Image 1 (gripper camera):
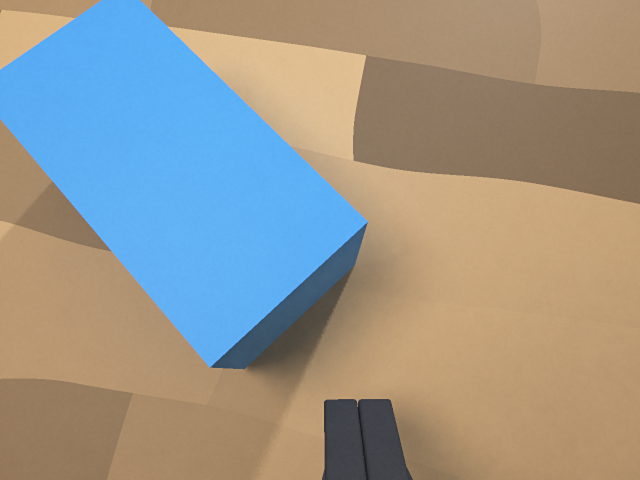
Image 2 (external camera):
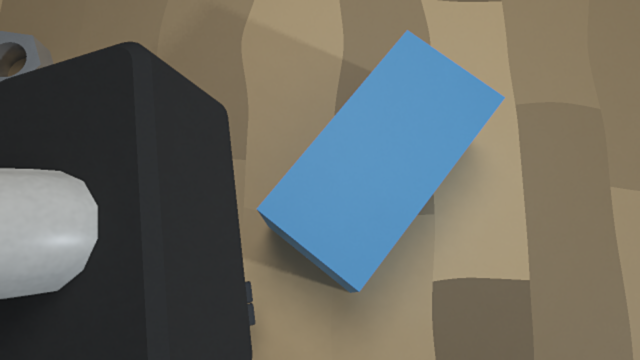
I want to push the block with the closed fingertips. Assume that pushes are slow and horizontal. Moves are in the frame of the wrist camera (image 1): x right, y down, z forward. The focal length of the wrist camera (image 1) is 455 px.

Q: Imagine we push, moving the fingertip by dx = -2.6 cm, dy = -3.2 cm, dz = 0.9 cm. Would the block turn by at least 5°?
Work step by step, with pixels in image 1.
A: The push goes from [357, 409] to [270, 295].
In image 1, it goes mostly up.
The center of mass is at [187, 187].
The push's line passes through the center of mass.
Pushing up, through the center of mass, slides it with almost no turn.
Answer: No.
